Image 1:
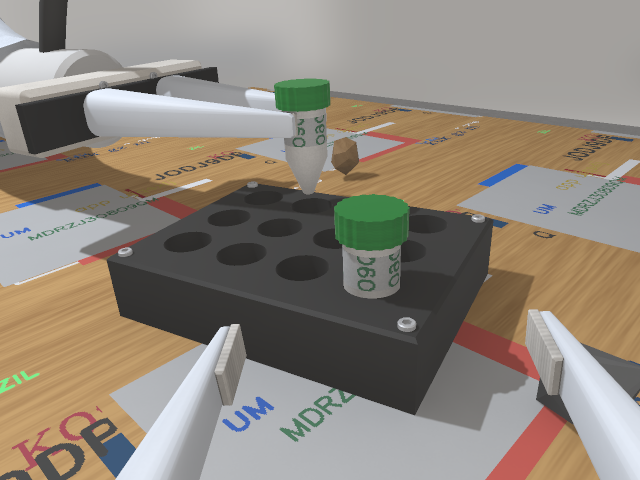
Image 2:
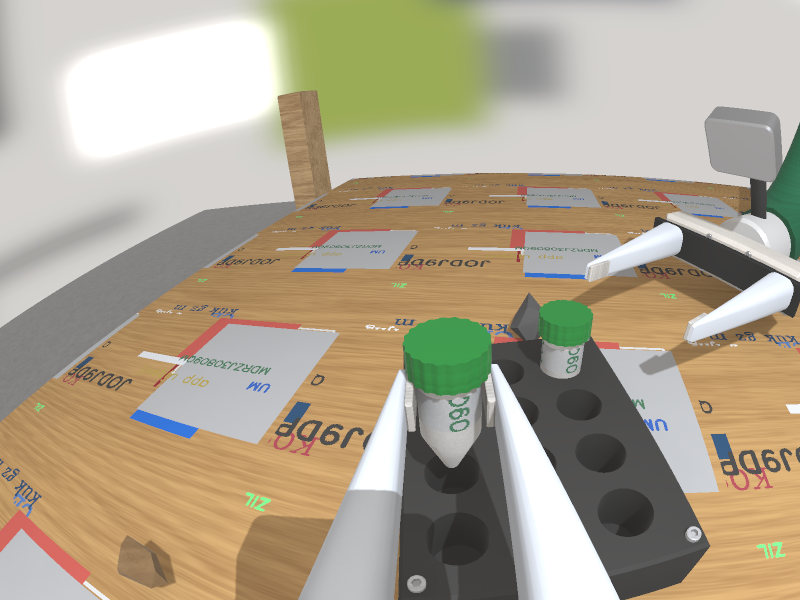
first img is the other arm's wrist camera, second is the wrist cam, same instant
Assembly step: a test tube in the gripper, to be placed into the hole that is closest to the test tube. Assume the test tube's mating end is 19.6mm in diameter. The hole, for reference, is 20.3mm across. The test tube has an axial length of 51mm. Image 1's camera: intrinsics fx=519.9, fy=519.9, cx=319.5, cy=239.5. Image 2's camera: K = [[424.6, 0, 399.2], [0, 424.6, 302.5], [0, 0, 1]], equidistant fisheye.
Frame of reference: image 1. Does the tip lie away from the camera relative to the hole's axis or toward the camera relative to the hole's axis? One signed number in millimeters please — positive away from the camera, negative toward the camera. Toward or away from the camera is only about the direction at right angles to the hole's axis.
0.6

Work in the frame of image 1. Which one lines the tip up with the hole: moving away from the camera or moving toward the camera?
Toward
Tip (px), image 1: [308, 192]
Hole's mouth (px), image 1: [311, 205]
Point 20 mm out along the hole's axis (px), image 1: [309, 165]
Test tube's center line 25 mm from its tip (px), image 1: [305, 141]
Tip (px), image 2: [451, 462]
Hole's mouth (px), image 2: [452, 471]
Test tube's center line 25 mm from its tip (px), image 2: [450, 410]
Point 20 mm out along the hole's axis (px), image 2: [450, 433]
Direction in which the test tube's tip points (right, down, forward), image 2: [0.10, 0.88, 0.46]
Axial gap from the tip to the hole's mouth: 6.5 mm
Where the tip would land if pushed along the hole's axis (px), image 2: [452, 474]
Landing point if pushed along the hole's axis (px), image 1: [309, 205]
